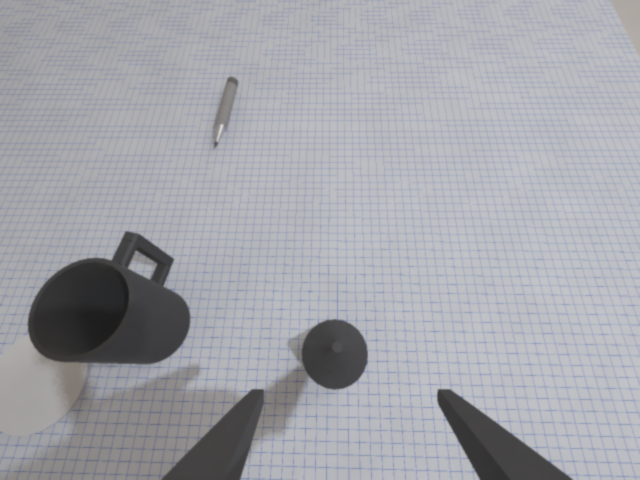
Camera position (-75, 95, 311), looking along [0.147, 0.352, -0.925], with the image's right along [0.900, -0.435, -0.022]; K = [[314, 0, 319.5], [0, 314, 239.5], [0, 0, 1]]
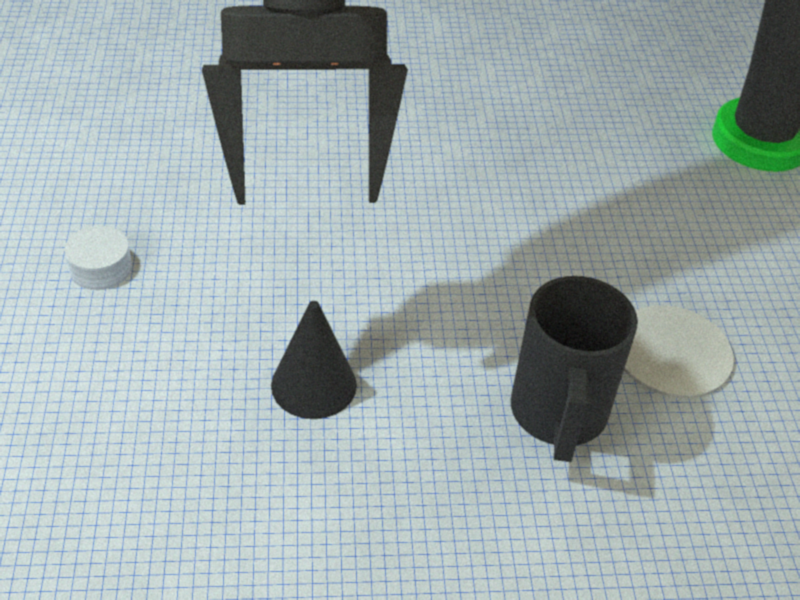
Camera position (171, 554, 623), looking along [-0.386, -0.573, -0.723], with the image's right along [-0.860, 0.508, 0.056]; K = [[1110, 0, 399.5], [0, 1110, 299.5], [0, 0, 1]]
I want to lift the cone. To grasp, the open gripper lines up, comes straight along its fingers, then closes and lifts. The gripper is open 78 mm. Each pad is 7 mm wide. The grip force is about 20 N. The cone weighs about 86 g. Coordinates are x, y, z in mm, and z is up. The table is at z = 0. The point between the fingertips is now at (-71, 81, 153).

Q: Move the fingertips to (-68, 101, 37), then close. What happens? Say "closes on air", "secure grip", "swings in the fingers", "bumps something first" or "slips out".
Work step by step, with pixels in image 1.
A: Open fingertips: (284, 357) and (380, 357)
Their height above the table: 37 mm
Way in: clear.
The fingers overlap it by 22 mm from their tips.
Width at the pads: 35 mm
Once gripped, the pads press on it about 20° from head-on.
Weight: about 86 g
Center of mass: (335, 351)
The pads can hold that.
Answer: secure grip

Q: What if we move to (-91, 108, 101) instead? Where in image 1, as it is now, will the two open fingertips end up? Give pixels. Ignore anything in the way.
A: (233, 360) and (357, 359)

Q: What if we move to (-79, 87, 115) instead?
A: (258, 386) and (396, 386)

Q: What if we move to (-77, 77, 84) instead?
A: (278, 396) and (398, 396)

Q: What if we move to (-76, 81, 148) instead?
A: (256, 399) and (426, 399)
